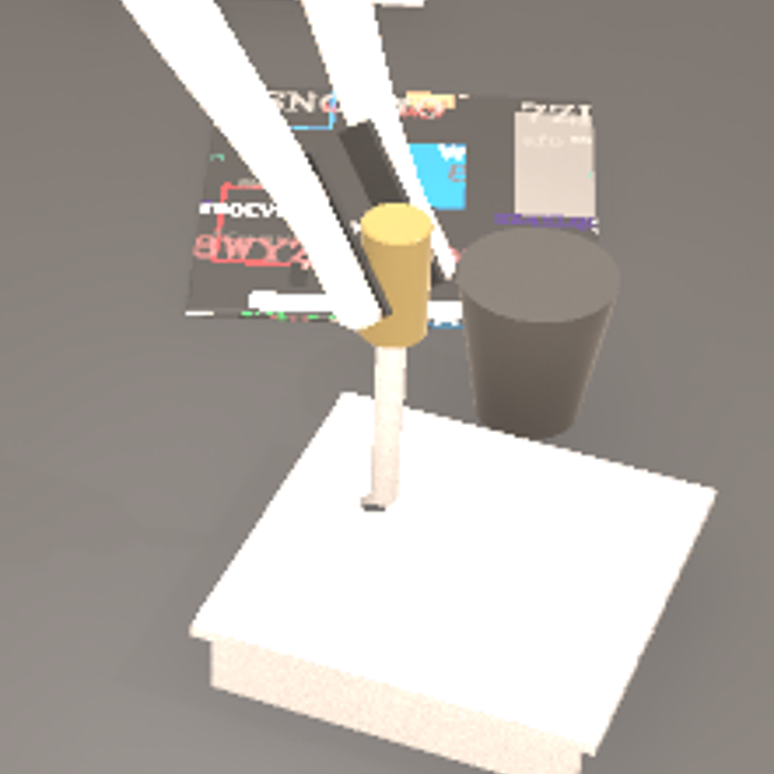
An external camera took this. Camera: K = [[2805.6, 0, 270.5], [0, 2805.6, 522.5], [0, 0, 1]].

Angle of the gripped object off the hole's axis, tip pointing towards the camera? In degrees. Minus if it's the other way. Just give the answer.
0
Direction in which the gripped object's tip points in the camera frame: [-0.01, 0.76, 0.65]
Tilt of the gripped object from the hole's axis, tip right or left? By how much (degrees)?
0°
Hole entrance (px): (374, 503)
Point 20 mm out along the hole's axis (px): (377, 425)
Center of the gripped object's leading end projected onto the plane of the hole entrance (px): (384, 498)
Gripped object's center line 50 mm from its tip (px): (393, 296)
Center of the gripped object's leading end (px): (384, 497)
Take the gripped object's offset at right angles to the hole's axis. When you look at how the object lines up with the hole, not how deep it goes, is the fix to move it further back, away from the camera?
No
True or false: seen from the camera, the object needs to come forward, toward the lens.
True
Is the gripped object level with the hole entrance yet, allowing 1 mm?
Yes
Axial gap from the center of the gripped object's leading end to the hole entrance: 0.2 mm
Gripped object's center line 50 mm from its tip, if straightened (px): (393, 296)
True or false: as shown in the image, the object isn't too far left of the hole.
True
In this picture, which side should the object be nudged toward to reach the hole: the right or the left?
It should be nudged toward the left.
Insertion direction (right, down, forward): [-0.01, 0.76, 0.65]
